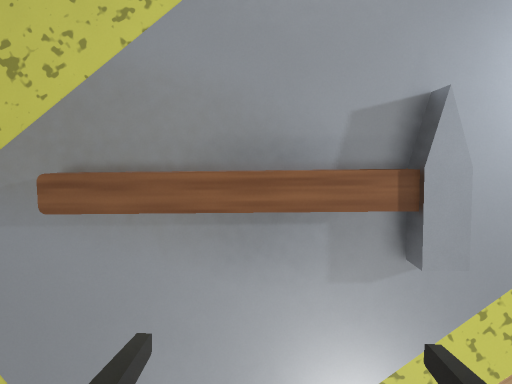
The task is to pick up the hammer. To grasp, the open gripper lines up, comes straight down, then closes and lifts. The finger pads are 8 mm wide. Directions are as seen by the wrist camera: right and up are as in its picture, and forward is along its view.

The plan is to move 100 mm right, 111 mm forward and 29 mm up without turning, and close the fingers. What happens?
It's held firmly, and lifts cleanly.

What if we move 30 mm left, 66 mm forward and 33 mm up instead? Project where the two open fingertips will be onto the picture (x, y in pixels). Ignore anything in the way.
(125, 226) and (308, 232)

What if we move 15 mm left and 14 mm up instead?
(106, 301) and (378, 311)

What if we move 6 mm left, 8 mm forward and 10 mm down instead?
(140, 361) and (396, 371)

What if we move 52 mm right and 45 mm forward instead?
(295, 305) and (500, 312)
